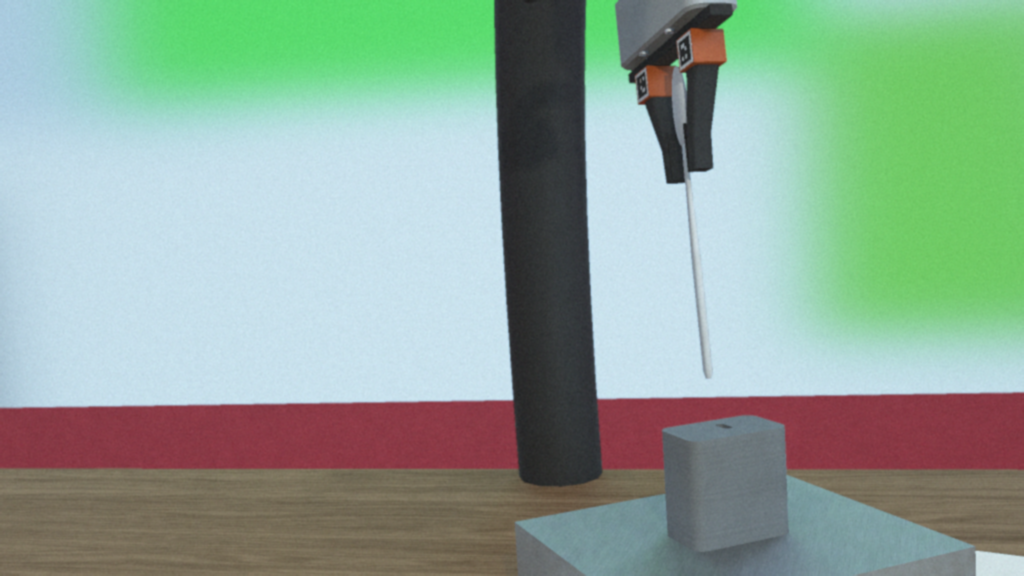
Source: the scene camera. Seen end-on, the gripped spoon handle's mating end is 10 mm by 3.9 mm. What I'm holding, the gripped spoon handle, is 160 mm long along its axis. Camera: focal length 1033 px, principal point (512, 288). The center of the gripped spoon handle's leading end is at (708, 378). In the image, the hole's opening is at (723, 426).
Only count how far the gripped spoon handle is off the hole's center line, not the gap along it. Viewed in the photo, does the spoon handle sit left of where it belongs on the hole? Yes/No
Yes
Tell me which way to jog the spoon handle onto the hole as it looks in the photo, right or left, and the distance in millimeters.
Right, 6.3 millimeters
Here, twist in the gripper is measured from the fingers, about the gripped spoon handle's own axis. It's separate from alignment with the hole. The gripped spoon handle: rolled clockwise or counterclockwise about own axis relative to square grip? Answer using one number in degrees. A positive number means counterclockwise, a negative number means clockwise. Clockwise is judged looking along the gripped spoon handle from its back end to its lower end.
-14
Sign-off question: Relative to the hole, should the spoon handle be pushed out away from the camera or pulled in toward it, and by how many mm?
In toward the camera, 3.2 mm
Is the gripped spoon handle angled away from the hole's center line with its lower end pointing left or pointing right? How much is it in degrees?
right, 3 deg
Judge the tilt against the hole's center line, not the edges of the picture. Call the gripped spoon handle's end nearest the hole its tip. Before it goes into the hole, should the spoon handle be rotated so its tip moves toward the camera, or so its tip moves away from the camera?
It should be rotated so its tip moves away from the camera.
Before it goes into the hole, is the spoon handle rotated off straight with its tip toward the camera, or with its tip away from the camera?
It's rotated with its tip toward the camera.
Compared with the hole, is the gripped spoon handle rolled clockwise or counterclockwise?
clockwise
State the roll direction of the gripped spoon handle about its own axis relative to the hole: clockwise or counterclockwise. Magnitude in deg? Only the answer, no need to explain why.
clockwise, 20 deg
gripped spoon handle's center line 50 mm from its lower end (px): (698, 279)
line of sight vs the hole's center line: 77 deg
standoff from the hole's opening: 23.5 mm
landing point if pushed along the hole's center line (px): (710, 425)
